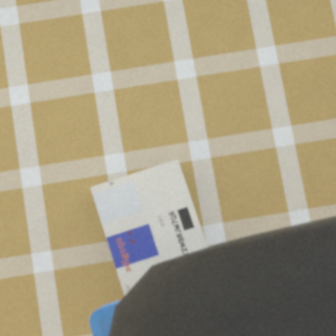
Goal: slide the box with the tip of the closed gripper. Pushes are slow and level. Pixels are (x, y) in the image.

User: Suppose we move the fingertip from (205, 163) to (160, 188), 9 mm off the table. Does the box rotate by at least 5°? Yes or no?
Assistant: Yes

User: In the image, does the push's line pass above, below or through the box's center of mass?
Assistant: Above it

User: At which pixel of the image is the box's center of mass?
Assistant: (153, 233)

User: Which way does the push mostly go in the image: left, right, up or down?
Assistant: left
